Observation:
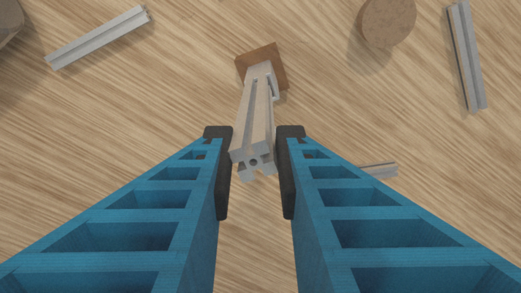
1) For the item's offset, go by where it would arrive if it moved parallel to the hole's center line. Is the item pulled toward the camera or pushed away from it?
pulled
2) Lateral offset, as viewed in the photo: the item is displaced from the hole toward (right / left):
Left
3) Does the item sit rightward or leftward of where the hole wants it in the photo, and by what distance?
Leftward, 1.6 mm
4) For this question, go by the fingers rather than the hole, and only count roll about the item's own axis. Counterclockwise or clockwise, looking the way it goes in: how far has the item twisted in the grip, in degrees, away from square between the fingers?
counterclockwise, 20 degrees
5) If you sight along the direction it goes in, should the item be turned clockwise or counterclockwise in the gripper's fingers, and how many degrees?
Clockwise, 20 degrees
